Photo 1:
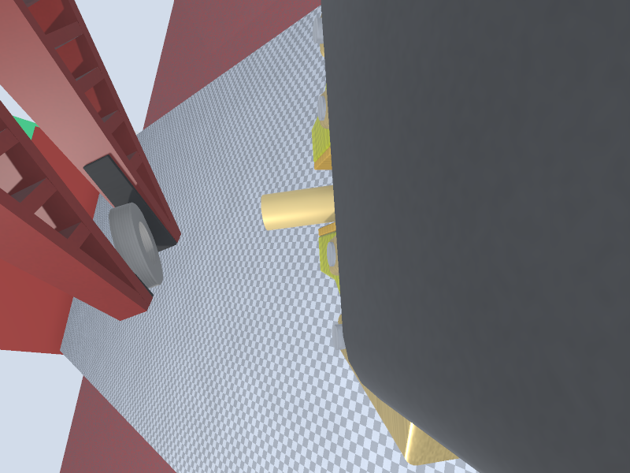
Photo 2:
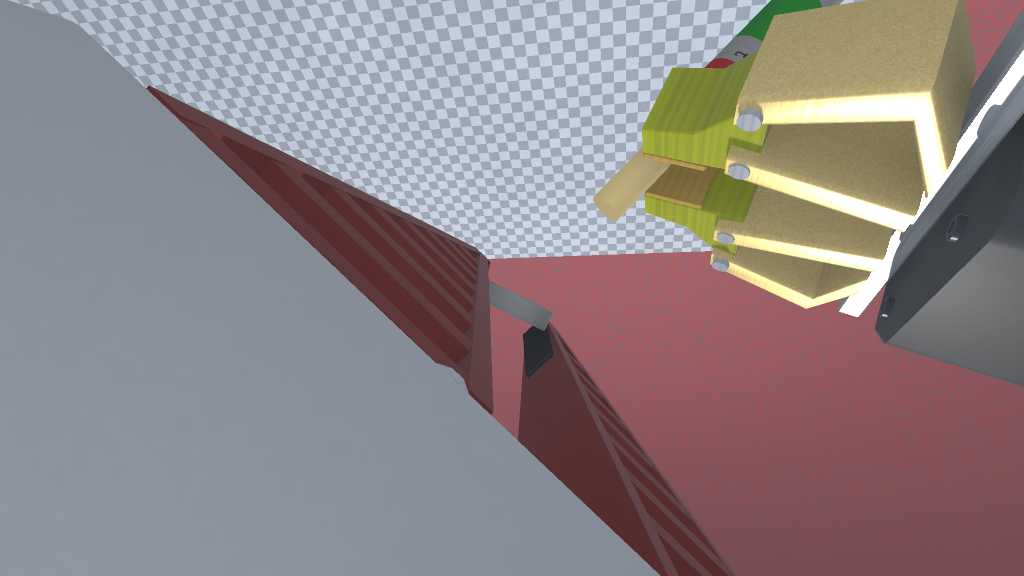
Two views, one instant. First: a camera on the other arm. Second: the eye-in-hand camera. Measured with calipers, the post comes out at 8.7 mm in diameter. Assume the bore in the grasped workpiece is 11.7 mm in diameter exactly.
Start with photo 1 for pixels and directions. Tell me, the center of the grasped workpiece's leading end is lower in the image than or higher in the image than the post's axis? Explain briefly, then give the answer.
Leading end at (147, 243), post at (265, 212)
Gap along the axis ≈ 31.9 mm
Pushed straight on, it lands at (269, 227)
Its miss has a component of 15.1 px down in the image
Scale that way ≈ 4.1 px/mm
Offset = 15.1 / 4.1 = 3.7 mm
=> Lower
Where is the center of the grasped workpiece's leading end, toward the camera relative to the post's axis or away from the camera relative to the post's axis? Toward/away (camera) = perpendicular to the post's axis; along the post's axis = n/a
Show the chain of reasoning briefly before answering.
Photo 1: leading end at (147, 243), post at (265, 212)
Photo 2: leading end at (514, 294), post at (605, 208)
Let g be the gap along the axis, d the offset away from photo 1's camera, and s the offset downward in photo 1
s ≈ 3.7 mm
In photo 1 it looks 30.6 mm out along the axis: 0.98 g - 0.2 d = 30.6
In photo 2 it looks -1.4 mm across the axis (right is positive): -0.94 d + 0.35 s = -1.4
Solving: g = 31.8 mm, d = 2.9 mm
=> Away
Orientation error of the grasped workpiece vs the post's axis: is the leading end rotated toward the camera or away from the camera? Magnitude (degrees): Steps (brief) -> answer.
Leading end at (147, 243)
10 mm back along its center line: (108, 255)
If it were straight, that would be at (110, 248)
The difference has a component of 5.6 px toward the camera
At about 2.14 px/mm, that's 5.6 / 2.14 = 2.6 mm
Its tail end leans asin(2.6 / 10) = 15° that way, so its leading end points away from the camera
=> 15° away
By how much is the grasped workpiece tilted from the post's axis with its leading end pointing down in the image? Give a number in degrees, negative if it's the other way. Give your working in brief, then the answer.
Leading end at (147, 243)
10 mm back along its center line: (108, 255)
If it were straight, that would be at (110, 248)
The difference has a component of 7.0 px down in the image
At about 3.94 px/mm, that's 7.0 / 3.94 = 1.8 mm
Its tail end leans asin(1.8 / 10) = 10° that way, so its leading end points up in the image
=> -10
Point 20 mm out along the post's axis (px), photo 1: (186, 223)
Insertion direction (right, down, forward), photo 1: [0.99, -0.13, -0.11]
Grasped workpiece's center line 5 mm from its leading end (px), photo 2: (506, 311)
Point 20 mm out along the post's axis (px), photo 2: (552, 263)
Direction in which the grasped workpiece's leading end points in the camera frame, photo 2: [0.44, -0.90, 0.04]
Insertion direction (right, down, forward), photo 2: [0.69, -0.71, 0.11]
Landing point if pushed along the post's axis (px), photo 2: (597, 209)
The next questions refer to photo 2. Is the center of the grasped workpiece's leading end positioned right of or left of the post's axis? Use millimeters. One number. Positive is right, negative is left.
-1.4
